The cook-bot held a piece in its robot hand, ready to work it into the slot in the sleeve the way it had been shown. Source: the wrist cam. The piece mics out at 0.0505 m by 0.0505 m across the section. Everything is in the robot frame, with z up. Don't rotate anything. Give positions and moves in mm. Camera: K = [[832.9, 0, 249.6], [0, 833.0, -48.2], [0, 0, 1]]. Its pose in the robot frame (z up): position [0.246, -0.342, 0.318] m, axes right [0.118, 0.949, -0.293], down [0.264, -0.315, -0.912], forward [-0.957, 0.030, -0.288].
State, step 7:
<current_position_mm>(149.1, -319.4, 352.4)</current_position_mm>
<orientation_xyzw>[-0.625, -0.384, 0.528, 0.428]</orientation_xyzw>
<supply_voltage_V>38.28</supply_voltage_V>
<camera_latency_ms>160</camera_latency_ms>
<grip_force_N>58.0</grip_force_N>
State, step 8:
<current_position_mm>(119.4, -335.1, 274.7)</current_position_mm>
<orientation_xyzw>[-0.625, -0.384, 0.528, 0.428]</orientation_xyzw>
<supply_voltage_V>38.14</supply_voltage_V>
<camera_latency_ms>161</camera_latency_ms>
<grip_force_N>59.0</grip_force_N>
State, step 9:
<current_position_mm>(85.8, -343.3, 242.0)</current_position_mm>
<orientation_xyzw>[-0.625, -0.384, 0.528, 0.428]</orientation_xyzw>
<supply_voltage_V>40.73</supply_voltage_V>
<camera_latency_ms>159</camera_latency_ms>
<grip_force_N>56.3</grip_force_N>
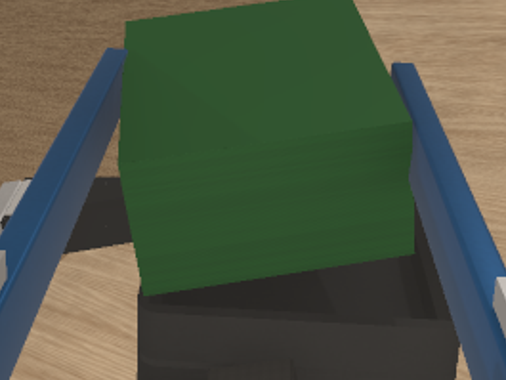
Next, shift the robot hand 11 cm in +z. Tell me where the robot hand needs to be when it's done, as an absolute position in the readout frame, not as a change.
(85.8, -343.3, 352.0)
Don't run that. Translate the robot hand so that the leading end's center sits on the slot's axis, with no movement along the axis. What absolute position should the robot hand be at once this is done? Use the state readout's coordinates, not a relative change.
(87.6, -336.5, 239.6)
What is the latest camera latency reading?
159 ms
